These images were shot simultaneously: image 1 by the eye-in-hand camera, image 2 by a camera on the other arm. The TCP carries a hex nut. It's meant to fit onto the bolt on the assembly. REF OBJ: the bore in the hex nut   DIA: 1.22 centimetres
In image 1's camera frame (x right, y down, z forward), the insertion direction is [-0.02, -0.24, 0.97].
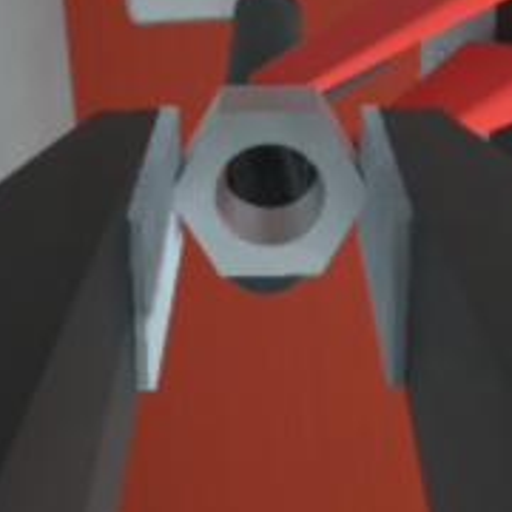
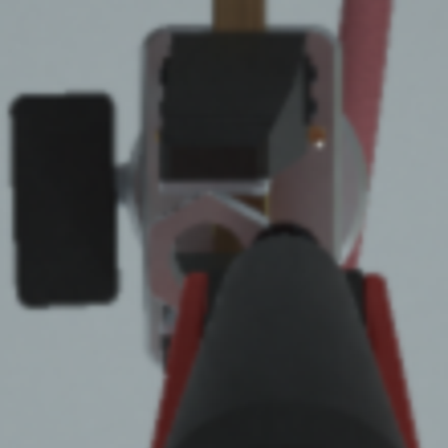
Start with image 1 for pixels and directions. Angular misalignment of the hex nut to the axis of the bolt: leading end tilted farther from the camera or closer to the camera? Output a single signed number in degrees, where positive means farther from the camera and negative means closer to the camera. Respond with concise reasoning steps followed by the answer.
Leading end at (269, 161)
10 mm back along its center line: (269, 195)
If it were straight, that would be at (269, 195)
The difference has a component of 0.0 px farther from the camera
At about 8.44 px/mm, that's 0.0 / 8.44 = 0.0 mm
Its back end leans asin(0.0 / 10) = 0° that way
=> 0
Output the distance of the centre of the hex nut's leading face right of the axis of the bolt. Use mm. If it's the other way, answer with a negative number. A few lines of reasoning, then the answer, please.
Leading end at (269, 161), bolt at (266, 253)
Gap along the axis ≈ 0.5 mm
Pushed straight on, it lands at (269, 159)
Its miss has a component of 3.7 px right
Scale that way ≈ 8.21 px/mm
Offset = 3.7 / 8.21 = 0.5 mm
=> 0.5
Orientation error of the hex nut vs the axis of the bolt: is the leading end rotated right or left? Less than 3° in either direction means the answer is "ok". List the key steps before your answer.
Leading end at (269, 161)
10 mm back along its center line: (269, 195)
If it were straight, that would be at (269, 195)
The difference has a component of 0.0 px left
At about 9.07 px/mm, that's 0.0 / 9.07 = 0.0 mm
Its back end leans asin(0.0 / 10) = 0° that way
=> ok
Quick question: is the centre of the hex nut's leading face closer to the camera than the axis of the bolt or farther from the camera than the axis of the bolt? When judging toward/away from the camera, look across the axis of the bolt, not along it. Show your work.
Leading end at (269, 161), bolt at (266, 253)
Gap along the axis ≈ 0.5 mm
Pushed straight on, it lands at (269, 159)
Its miss has a component of 93.6 px closer to the camera
Scale that way ≈ 7.61 px/mm
Offset = 93.6 / 7.61 = 12.3 mm
=> Closer
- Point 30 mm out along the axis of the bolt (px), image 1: (265, 398)
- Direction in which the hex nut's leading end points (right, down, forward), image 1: [-0.02, -0.24, 0.97]
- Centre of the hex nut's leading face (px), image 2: (207, 260)
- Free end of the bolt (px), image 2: (285, 257)
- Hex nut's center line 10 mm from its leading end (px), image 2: (211, 252)
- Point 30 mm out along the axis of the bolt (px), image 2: (285, 236)
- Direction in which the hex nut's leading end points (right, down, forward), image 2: [0.00, 0.19, -0.98]
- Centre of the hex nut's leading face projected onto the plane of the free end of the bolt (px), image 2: (207, 261)
